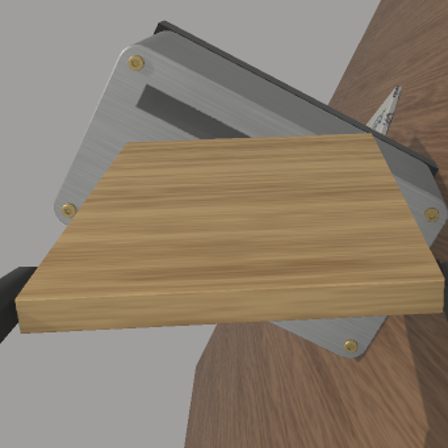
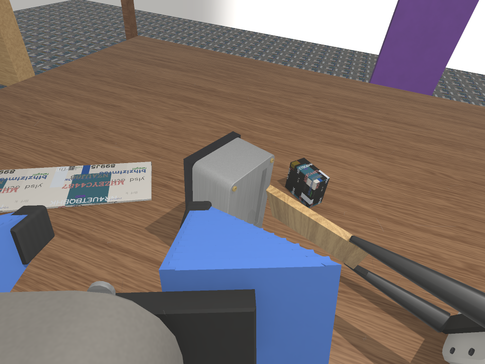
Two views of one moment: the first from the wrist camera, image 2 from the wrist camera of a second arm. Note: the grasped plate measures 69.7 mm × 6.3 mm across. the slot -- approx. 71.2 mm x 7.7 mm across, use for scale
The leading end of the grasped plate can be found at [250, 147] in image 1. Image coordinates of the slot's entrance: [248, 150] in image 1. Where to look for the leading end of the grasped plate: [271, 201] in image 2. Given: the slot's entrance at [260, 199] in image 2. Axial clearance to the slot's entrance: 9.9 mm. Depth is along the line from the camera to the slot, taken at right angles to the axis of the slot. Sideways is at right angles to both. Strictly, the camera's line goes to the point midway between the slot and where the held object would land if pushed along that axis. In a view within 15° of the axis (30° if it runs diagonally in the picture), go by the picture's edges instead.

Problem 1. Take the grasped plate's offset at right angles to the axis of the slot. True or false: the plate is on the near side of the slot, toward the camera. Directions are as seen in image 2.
False
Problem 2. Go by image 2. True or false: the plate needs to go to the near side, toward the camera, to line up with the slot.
True
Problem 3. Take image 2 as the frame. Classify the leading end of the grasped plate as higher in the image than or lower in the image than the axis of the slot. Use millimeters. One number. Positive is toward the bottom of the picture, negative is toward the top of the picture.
-2.8
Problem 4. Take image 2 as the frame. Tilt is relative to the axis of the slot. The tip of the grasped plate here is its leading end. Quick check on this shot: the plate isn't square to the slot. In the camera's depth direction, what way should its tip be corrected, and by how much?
Away from the camera, 4.0°
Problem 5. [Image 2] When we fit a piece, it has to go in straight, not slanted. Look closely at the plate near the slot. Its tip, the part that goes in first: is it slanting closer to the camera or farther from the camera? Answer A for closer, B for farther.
A
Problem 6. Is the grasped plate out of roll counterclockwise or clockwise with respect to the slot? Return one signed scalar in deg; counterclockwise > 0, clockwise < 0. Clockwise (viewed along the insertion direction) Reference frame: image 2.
+29.1
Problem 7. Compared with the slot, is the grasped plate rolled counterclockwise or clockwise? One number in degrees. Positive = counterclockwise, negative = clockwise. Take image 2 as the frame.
+29.1
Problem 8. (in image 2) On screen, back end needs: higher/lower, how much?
Higher, 2.5°
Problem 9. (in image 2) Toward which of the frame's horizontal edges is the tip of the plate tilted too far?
Toward the top edge
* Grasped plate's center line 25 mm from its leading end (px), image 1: [247, 175]
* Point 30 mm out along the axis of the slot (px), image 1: [235, 180]
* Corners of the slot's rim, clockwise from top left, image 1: [146, 84], [358, 192], [346, 213], [136, 107]
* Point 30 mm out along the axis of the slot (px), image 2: [287, 214]
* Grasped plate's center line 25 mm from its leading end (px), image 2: [293, 216]
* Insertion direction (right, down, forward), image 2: [-0.78, -0.45, 0.43]
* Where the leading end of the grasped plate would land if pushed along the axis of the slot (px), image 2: [262, 197]
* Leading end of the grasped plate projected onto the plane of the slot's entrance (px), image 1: [254, 139]
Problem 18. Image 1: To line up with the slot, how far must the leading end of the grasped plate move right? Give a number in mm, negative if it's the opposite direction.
-0.3
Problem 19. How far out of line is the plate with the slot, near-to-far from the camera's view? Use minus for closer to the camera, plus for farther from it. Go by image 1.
-3.9 mm
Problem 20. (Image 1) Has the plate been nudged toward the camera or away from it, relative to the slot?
Toward it
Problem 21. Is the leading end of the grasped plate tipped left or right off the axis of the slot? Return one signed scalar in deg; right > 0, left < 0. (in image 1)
-4.6
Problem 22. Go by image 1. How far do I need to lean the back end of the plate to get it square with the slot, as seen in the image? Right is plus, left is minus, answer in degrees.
-4.6°
